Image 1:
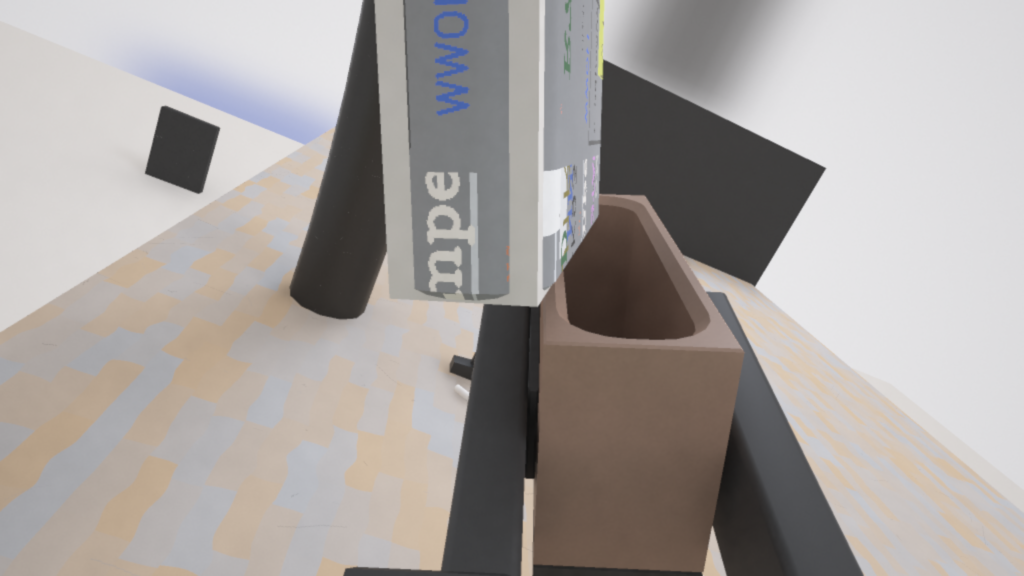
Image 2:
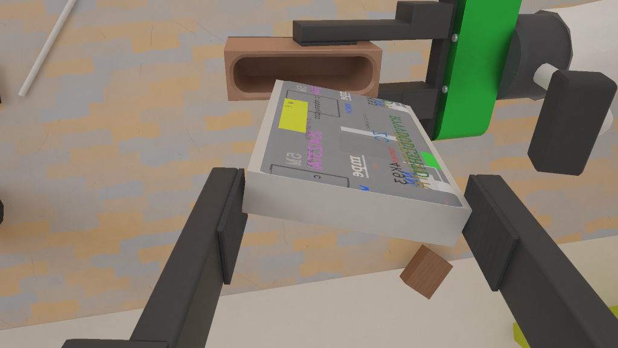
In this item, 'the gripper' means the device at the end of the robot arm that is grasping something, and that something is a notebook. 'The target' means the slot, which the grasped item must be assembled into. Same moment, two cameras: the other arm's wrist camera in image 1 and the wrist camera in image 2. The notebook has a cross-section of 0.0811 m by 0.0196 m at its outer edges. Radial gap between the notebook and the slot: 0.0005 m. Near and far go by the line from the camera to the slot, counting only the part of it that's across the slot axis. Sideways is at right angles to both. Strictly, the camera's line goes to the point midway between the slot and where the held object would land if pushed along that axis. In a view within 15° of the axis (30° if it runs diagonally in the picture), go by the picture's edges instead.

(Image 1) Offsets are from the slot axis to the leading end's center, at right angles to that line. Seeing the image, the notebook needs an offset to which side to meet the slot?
The right

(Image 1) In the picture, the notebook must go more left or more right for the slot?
More right

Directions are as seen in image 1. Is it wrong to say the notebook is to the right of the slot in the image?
Yes

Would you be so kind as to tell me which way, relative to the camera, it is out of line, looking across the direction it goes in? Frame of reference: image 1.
Toward the camera

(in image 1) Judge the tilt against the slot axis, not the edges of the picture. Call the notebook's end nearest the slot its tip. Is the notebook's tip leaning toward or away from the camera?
It's leaning toward the camera.

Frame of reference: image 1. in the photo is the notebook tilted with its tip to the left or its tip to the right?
right

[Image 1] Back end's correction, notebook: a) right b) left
a

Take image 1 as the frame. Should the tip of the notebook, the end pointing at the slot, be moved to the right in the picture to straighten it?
No
